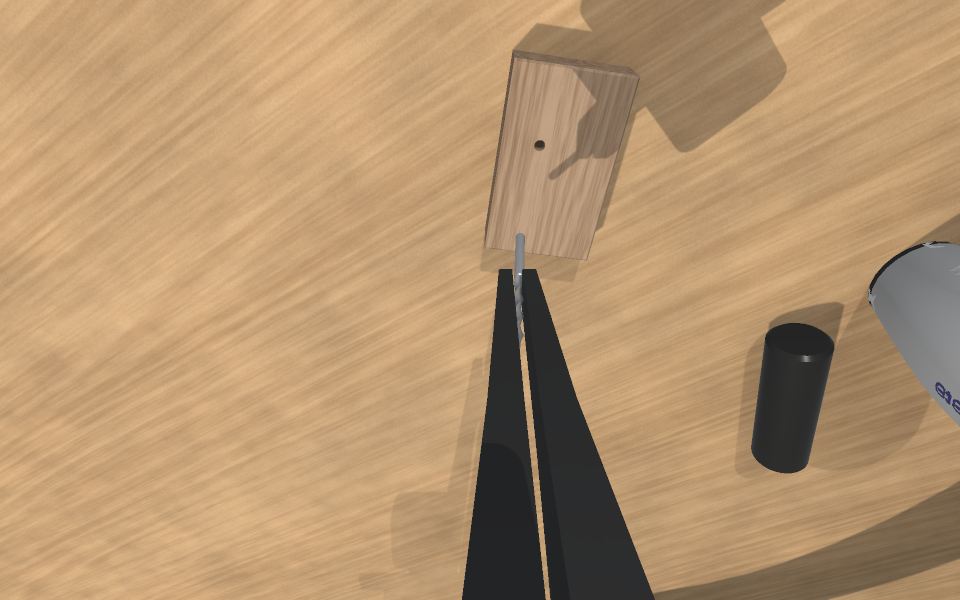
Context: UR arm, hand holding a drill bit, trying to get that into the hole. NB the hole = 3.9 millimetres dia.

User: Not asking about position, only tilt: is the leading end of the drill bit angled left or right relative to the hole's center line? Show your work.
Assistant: Leading end at [520, 236]
30 mm back along its center line: [519, 286]
If it were straight, that would be at [525, 281]
The difference has a component of 7.0 px left
At about 3.28 px/mm, that's 7.0 / 3.28 = 2.1 mm
Its back end leans asin(2.1 / 30) = 4° that way, so its leading end points right
Answer: right
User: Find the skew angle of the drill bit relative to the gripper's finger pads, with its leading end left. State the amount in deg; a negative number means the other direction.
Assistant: -4
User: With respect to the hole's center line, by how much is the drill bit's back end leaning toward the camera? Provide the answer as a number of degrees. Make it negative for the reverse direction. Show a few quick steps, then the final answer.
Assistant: Leading end at [520, 236]
30 mm back along its center line: [519, 286]
If it were straight, that would be at [525, 281]
The difference has a component of 3.7 px away from the camera
At about 2.76 px/mm, that's 3.7 / 2.76 = 1.3 mm
Its back end leans asin(1.3 / 30) = 2° that way, so its leading end points toward the camera
Answer: -2
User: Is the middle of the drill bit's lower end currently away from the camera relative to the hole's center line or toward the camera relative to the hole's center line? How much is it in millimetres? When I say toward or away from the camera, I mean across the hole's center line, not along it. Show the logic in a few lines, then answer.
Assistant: Leading end at [520, 236], hole at [539, 145]
Gap along the axis ≈ 25.9 mm
Pushed straight in, it lands at [516, 206]
Its miss has a component of 54.6 px away from the camera
Scale that way ≈ 2.5 px/mm
Offset = 54.6 / 2.5 = 21.8 mm
Answer: 21.8 mm away
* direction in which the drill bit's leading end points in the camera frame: [0.07, -0.61, 0.79]
